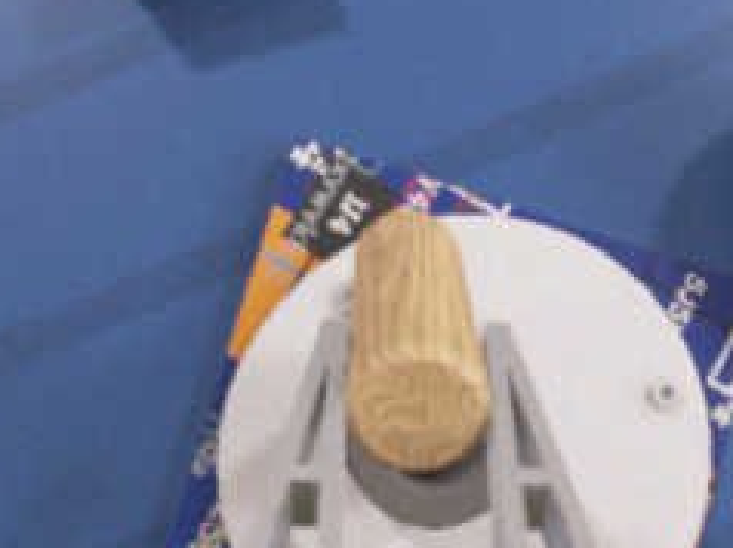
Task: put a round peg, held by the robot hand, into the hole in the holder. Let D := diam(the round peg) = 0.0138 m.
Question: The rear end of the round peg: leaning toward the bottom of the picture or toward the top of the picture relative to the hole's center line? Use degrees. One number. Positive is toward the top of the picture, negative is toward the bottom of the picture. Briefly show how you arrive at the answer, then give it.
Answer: Leading end at [407, 259]
30 mm back along its center line: [414, 357]
If it were straight, that would be at [446, 239]
The difference has a component of 116.7 px toward the bottom of the picture
At about 9.68 px/mm, that's 116.7 / 9.68 = 12.1 mm
Its rear end leans asin(12.1 / 30) = 24° that way, so its leading end points toward the top of the picture
Answer: -24
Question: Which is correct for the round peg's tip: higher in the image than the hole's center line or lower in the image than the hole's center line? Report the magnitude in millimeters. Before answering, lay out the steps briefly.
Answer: Leading end at [407, 259], hole at [437, 441]
Gap along the axis ≈ 23.9 mm
Pushed straight in, it lands at [386, 269]
Its miss has a component of 172.1 px toward the top of the picture
Scale that way ≈ 6.71 px/mm
Offset = 172.1 / 6.71 = 25.6 mm
Answer: 25.6 mm higher
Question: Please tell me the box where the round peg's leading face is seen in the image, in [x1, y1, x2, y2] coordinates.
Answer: [362, 216, 452, 300]
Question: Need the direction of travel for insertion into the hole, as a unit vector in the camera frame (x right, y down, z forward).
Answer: [-0.09, 0.16, 0.98]
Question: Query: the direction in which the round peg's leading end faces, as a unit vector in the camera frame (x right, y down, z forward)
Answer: [0.02, -0.25, 0.97]
